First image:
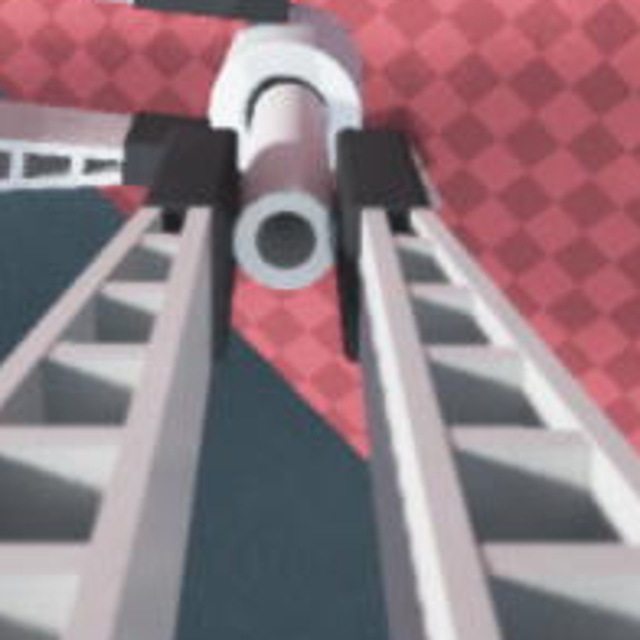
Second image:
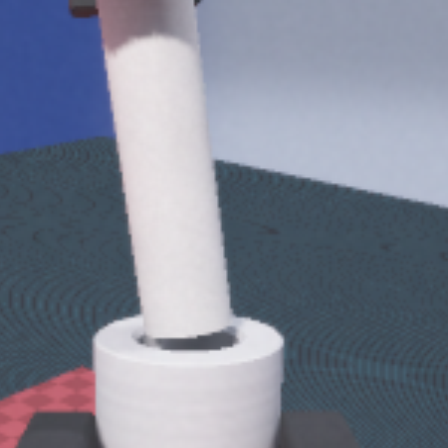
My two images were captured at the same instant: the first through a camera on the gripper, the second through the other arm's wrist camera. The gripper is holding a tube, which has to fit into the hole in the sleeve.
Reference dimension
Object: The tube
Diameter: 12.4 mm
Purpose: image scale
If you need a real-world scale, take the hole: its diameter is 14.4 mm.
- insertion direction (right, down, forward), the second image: [-0.01, 0.95, 0.30]
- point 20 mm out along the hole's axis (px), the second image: (189,192)

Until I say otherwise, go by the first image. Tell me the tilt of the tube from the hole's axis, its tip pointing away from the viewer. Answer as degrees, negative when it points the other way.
8

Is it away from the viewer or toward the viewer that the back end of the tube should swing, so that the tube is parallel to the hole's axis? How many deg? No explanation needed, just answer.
away, 8°
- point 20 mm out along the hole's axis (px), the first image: (277,161)
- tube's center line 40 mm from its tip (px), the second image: (149,30)
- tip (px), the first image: (289,118)
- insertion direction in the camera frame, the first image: [0.04, -0.30, 0.95]

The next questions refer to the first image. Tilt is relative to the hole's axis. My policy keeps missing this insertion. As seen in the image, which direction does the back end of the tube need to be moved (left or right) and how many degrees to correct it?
Left, 2 degrees

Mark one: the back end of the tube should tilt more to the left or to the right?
left
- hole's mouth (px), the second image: (188,335)
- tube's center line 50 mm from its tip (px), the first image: (286,212)
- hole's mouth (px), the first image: (285,115)
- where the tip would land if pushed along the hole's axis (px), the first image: (290,116)
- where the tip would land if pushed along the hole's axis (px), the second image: (188,333)
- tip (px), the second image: (188,326)
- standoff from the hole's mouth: 1.0 mm
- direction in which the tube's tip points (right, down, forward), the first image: [-0.01, -0.18, 0.98]

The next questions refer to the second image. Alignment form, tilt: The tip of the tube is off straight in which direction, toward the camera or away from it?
The tip is off straight by 2° toward the camera.

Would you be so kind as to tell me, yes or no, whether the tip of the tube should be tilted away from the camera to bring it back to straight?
Yes

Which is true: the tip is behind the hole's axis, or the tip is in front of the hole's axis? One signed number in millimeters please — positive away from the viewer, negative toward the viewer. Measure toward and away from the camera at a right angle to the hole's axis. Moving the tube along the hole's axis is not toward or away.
0.8

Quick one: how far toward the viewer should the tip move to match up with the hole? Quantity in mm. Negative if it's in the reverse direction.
0.8

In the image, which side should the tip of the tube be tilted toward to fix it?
Left
